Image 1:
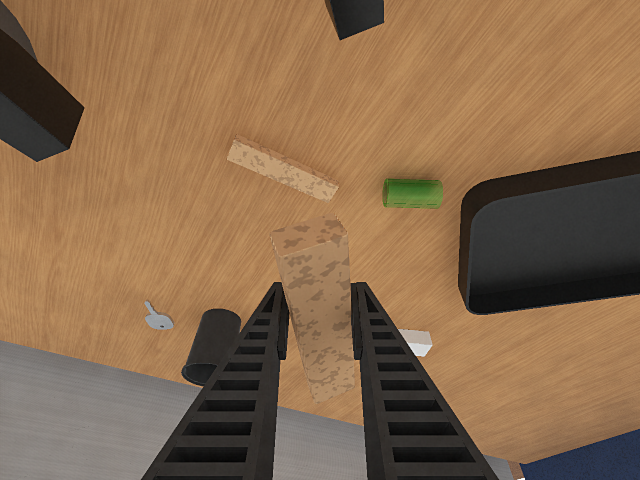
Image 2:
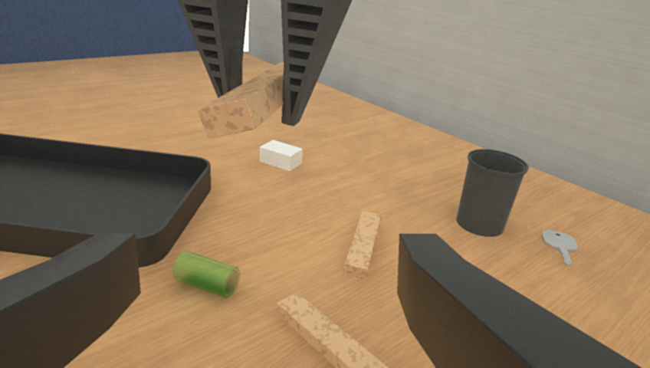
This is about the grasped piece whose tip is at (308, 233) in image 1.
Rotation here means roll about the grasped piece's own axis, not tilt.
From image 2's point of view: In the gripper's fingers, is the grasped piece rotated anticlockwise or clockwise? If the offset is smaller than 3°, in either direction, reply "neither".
Anticlockwise
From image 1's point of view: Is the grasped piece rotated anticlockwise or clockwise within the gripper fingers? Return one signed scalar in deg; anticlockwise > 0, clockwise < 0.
21
